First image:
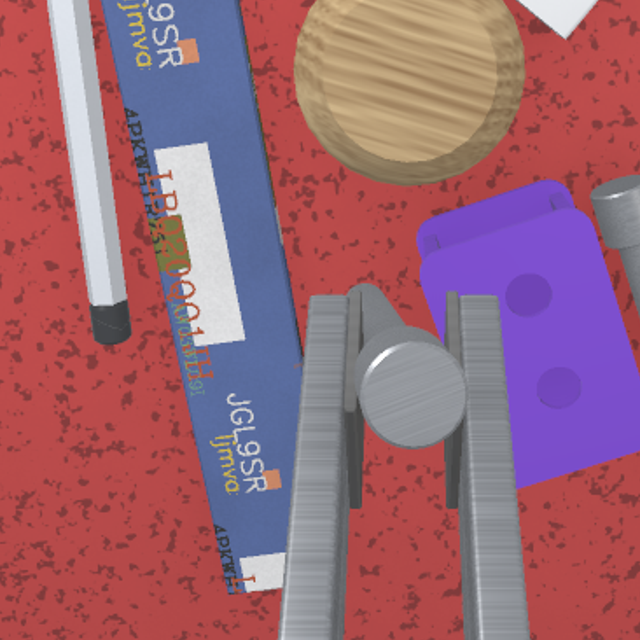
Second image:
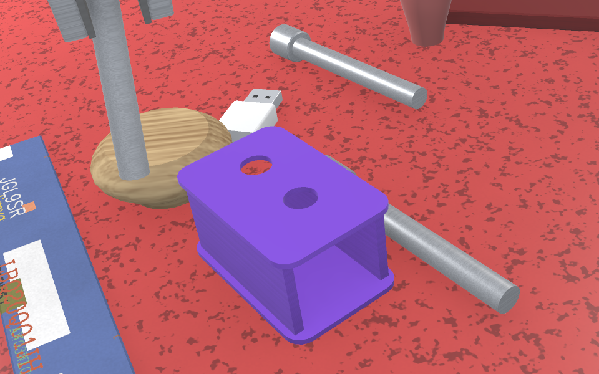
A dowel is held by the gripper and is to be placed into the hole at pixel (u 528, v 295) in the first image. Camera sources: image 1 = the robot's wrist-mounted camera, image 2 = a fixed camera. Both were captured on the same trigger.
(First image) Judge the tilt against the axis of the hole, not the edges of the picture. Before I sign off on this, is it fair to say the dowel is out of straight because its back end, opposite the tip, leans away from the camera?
No

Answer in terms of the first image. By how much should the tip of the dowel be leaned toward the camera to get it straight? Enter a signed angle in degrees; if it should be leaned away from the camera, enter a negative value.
10°

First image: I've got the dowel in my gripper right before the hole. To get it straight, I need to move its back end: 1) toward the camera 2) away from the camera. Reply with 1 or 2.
2

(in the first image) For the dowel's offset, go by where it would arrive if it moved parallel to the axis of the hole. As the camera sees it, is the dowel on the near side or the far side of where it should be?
the near side

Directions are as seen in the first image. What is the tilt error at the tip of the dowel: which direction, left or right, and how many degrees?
Left, 8°

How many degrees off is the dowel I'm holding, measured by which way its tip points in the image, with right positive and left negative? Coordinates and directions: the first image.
-8°

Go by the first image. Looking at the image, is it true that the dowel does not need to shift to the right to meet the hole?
No
